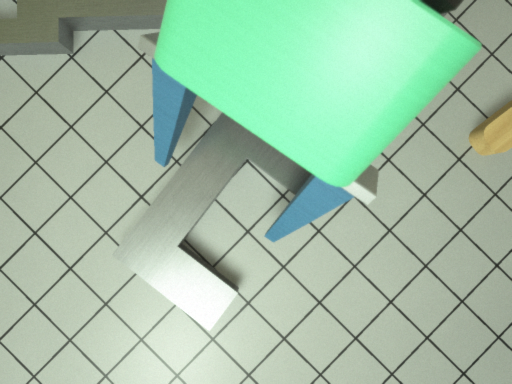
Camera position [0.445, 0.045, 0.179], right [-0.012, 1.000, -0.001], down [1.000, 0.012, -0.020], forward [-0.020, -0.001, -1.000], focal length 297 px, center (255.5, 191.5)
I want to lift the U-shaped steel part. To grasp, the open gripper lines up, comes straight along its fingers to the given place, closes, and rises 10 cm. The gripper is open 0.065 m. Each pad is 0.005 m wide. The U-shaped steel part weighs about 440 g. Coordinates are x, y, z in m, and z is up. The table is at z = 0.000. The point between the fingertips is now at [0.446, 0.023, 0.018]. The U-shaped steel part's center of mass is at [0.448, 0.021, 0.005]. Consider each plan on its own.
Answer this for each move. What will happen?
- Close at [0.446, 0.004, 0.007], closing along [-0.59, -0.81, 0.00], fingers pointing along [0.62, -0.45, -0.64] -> It's held firmly, and lifts cleanly.
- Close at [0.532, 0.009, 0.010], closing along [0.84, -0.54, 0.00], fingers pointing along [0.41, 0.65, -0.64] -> A finger hits the U-shaped steel part on the way in.
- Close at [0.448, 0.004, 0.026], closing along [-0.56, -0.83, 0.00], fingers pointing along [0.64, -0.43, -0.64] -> The fingers miss it, and close on air.
